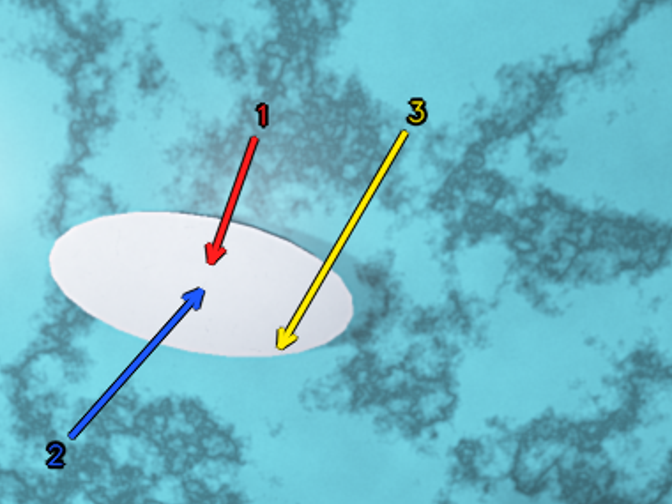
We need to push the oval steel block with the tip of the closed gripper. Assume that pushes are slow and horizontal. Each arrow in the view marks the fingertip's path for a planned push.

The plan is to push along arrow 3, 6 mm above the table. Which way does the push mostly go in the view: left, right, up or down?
down

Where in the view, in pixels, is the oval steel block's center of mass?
(205, 282)

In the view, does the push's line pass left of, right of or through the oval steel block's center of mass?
Right of it

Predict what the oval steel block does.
It slides, and turns clockwise by about 40° (seen from above).
